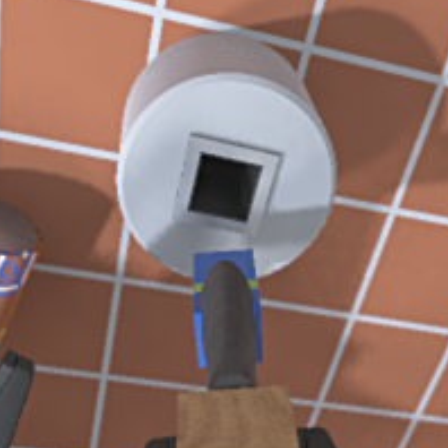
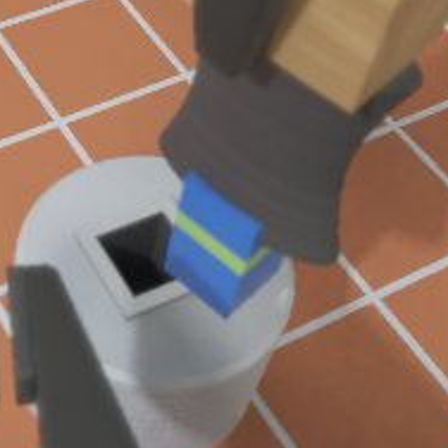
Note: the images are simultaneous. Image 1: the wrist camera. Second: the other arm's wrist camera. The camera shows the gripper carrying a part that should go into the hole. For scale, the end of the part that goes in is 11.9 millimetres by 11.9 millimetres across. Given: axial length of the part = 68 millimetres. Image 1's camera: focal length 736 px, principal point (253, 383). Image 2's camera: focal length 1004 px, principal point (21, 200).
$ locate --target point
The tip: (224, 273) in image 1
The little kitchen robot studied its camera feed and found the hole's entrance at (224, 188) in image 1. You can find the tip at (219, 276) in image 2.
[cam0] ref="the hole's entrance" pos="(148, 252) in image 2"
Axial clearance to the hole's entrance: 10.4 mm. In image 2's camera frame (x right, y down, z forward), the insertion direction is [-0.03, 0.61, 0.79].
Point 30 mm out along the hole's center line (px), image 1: (235, 259)
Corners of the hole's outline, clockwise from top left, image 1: (202, 154), (260, 167), (245, 220), (189, 209)
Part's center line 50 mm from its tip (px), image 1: (236, 437)
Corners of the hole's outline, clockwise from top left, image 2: (98, 237), (161, 213), (200, 268), (134, 294)
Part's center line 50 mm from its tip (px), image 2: (295, 32)
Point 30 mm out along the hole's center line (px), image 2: (176, 131)
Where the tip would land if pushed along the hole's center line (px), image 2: (206, 312)
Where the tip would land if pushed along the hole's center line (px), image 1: (221, 248)

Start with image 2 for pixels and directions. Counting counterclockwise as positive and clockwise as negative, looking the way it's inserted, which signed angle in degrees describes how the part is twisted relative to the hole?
17°

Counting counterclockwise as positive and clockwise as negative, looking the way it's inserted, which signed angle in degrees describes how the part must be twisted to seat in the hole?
-17°

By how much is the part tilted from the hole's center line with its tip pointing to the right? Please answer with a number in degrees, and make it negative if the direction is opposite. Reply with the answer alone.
1

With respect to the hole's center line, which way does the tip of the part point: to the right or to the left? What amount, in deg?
Right, 1°

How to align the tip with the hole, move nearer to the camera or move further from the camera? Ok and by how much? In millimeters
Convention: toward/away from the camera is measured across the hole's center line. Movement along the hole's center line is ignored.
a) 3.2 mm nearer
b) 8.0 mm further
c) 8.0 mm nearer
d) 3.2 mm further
b

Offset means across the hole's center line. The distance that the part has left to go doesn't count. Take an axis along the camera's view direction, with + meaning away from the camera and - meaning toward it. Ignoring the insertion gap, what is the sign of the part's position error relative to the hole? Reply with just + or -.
-

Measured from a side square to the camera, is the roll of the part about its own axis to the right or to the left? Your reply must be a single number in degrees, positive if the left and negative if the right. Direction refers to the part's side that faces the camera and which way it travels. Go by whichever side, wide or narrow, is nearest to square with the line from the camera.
26

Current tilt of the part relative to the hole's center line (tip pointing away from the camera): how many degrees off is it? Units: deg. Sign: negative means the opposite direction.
1

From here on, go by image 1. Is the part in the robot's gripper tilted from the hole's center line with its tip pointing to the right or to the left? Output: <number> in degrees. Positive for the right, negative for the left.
2

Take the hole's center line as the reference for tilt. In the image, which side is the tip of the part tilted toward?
Right
